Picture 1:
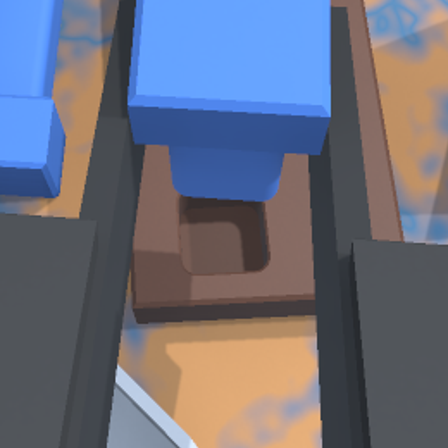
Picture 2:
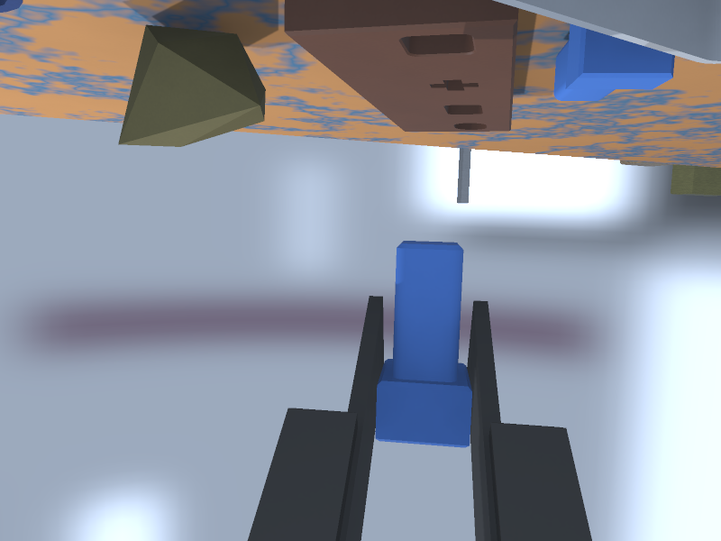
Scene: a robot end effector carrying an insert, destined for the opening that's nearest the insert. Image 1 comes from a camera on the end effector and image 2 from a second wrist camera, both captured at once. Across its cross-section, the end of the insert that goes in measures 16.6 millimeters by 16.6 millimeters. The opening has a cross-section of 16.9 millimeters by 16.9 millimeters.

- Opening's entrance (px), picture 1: (222, 228)
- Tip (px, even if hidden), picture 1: (226, 149)
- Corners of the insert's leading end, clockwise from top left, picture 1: (183, 104), (272, 110), (270, 197), (178, 190)
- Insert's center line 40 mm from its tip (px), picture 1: (230, 48)
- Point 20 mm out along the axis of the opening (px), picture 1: (223, 200)
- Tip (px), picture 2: (430, 242)
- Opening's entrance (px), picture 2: (438, 46)
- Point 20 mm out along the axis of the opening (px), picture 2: (434, 128)
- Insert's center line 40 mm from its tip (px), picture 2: (424, 393)
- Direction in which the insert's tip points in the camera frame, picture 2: [0.03, -0.99, -0.11]
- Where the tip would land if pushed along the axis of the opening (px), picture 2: (438, 46)
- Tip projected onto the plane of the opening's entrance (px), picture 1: (222, 228)

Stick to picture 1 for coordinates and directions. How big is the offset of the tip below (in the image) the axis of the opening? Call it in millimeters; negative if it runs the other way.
-0.1

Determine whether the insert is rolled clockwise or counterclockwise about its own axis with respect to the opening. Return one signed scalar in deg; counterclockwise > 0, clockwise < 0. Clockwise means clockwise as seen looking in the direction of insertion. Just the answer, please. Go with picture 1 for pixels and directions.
-7

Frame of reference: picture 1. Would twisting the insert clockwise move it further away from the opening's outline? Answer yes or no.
Yes
